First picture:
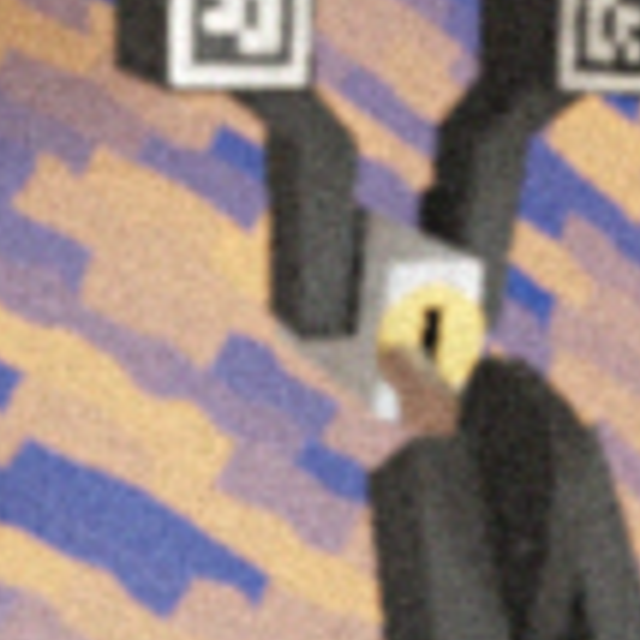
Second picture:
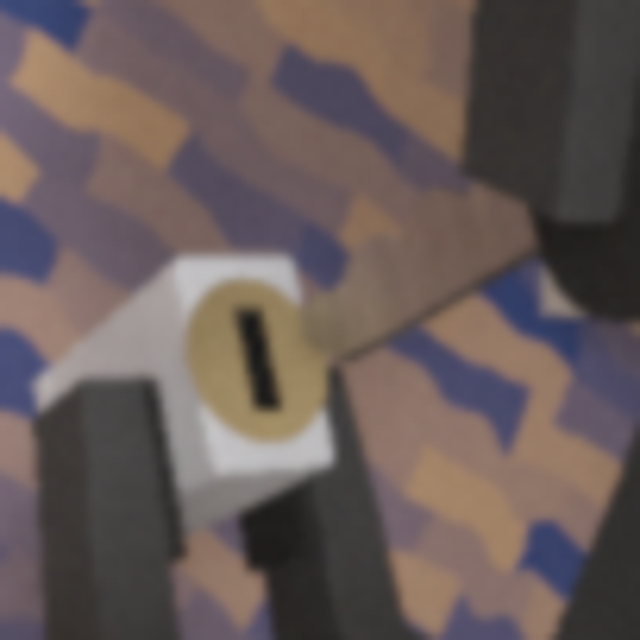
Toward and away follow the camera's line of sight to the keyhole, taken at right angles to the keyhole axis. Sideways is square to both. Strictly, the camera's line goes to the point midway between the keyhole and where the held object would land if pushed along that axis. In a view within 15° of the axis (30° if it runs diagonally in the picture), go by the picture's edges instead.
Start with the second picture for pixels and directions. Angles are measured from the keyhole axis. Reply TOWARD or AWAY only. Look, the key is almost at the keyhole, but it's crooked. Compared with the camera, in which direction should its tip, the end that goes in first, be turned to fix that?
AWAY

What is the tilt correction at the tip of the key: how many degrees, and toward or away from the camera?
9° away from the camera

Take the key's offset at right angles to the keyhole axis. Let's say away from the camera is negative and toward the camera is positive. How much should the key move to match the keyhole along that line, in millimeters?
+5.8 mm

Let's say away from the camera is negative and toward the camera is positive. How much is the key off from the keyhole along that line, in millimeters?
-5.8 mm

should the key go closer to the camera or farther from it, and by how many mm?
closer to the camera, 5.8 mm
